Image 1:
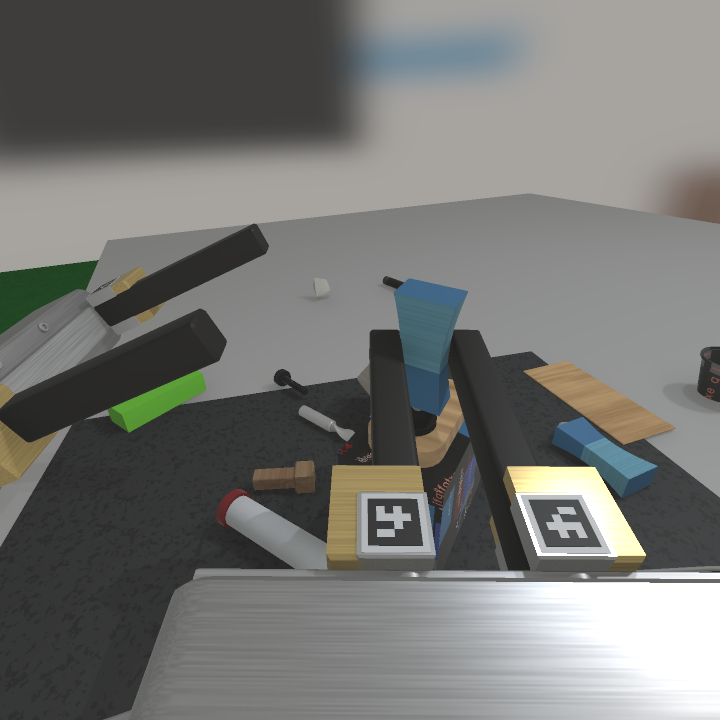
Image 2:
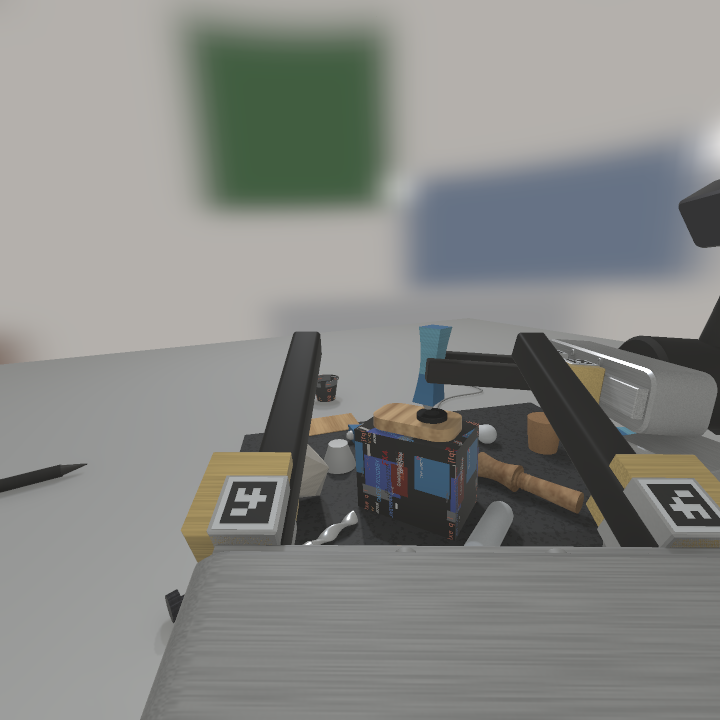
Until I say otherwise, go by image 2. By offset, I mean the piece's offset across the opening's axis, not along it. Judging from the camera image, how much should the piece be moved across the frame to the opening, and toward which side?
2.7 mm toward the right

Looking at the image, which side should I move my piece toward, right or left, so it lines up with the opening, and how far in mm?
Right, 2.7 mm

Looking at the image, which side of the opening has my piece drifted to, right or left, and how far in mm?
Left, 2.7 mm

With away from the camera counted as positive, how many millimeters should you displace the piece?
-2.2 mm

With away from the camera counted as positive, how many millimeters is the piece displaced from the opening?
2.2 mm

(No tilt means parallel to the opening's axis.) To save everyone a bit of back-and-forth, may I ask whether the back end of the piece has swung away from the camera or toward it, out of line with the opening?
Away

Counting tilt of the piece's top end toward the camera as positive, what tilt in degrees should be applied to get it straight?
2°

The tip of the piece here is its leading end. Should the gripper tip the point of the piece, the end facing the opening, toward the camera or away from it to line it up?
Away from it

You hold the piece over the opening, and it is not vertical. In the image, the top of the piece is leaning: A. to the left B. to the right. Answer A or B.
B

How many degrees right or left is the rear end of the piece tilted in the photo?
6° right.

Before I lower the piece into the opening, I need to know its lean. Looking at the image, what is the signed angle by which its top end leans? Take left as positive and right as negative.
-6°
